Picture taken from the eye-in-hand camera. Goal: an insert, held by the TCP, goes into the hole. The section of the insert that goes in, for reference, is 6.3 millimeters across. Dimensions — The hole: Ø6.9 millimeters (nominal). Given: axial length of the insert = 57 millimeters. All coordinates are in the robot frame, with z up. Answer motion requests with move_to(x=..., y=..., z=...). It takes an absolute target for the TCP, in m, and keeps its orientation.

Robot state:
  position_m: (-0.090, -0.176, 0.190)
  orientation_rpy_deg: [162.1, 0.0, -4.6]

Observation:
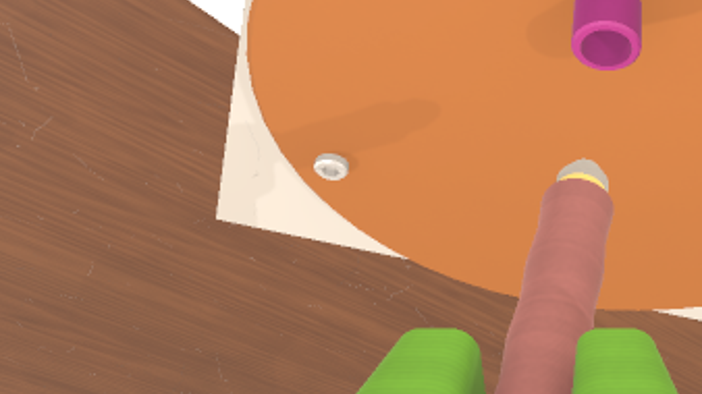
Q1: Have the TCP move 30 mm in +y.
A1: move_to(x=-0.090, y=-0.146, z=0.190)
